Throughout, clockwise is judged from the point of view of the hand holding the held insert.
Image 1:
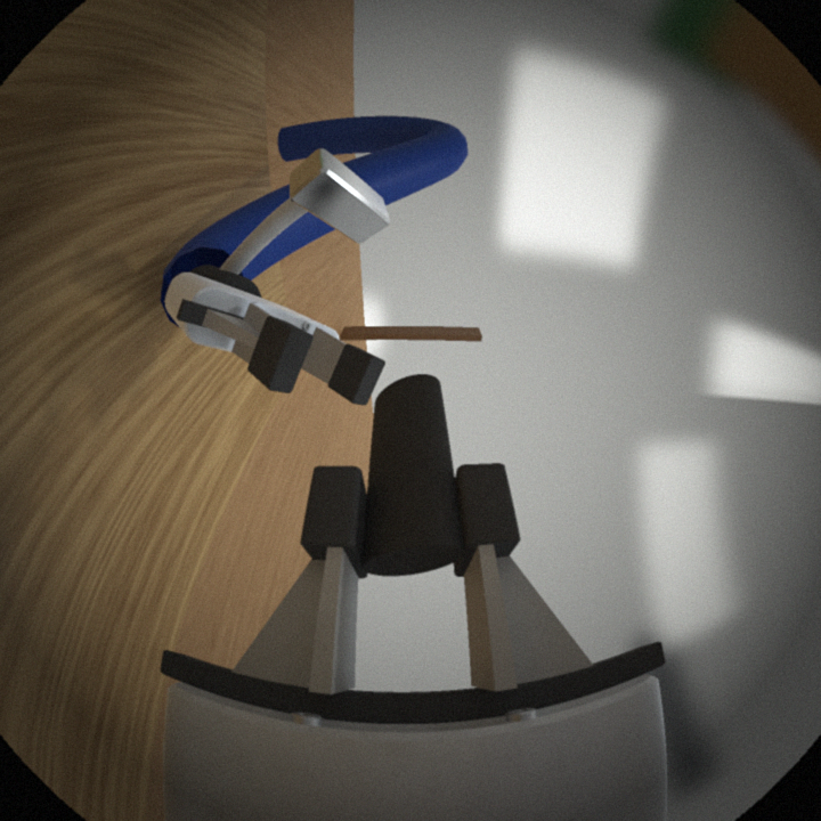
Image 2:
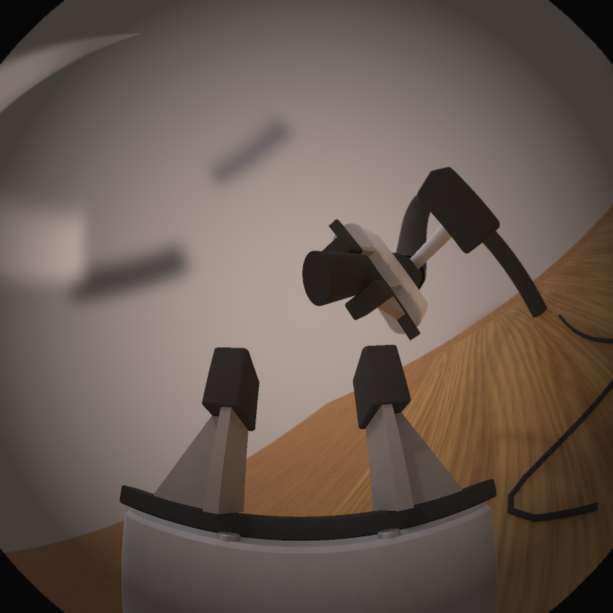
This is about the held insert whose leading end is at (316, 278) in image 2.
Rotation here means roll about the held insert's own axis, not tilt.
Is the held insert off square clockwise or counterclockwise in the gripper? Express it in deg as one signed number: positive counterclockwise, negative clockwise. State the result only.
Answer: +31.5
